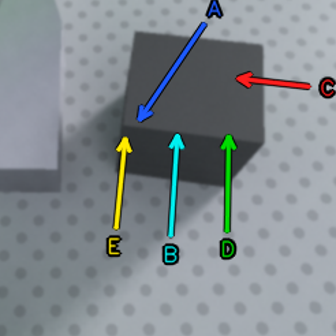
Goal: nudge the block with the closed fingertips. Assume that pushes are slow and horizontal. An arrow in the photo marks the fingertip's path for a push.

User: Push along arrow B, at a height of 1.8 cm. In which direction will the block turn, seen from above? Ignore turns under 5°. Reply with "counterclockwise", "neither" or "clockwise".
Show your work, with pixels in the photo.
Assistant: The push goes from [170, 235] to [177, 136].
In the photo, it goes mostly up.
The center of mass is at [182, 113]. Projected to the push's height, it's at [180, 120].
The push's line passes through the center of mass.
Pushing up, through the center of mass, slides it with almost no turn.
Answer: neither
